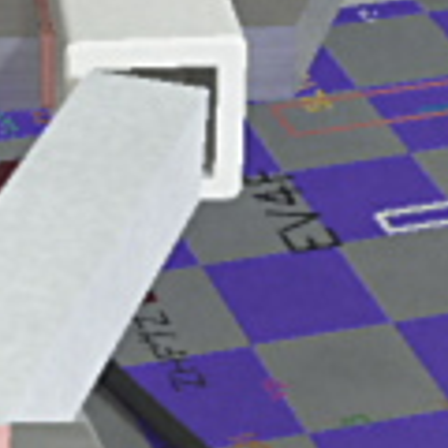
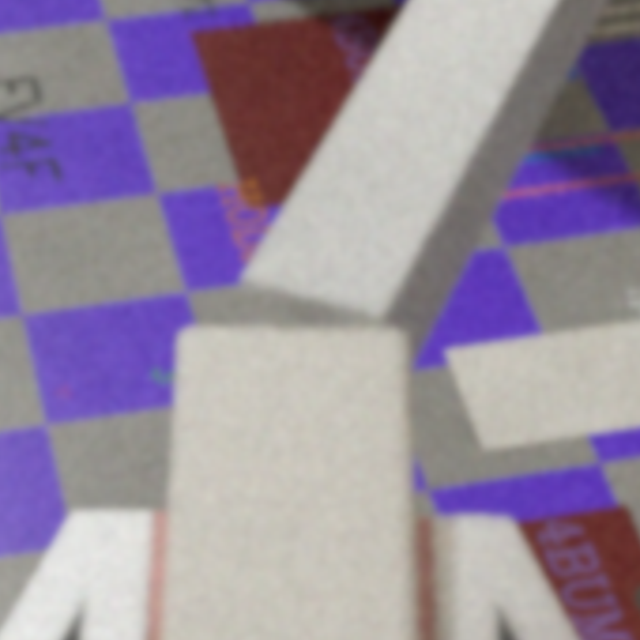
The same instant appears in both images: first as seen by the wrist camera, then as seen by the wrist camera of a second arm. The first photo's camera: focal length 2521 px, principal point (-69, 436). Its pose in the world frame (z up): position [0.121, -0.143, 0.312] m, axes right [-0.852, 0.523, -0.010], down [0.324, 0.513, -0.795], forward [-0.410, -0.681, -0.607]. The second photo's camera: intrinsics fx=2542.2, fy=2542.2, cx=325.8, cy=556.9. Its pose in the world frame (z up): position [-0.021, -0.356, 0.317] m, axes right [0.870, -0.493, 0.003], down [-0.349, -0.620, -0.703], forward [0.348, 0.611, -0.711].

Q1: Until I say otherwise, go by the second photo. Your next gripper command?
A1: Swing the gripped piece's rear end 22° to the left, pivoting on its leading end. Roll it 3° anticlockwise, as seen from its rear end. Shift the gripped piece 1 mm to the left and 1 mm further from the camera. Then guide it straight in.

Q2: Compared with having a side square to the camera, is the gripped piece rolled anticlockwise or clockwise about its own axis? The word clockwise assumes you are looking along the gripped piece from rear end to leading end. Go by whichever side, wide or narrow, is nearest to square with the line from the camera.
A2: clockwise
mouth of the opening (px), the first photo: (154, 124)
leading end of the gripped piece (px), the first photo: (144, 135)
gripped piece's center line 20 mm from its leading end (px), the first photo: (56, 271)
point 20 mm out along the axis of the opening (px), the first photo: (189, 261)
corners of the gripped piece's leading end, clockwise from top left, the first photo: (89, 69), (208, 89), (199, 199), (83, 179)
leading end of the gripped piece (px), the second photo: (313, 351)
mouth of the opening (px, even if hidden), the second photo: (293, 403)
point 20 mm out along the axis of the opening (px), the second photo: (296, 159)
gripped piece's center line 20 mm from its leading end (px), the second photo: (437, 133)
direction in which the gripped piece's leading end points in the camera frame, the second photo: [-0.37, 0.71, -0.60]
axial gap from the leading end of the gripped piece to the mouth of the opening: 3 mm
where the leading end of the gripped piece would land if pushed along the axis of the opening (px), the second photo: (313, 393)
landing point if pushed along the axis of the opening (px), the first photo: (139, 115)
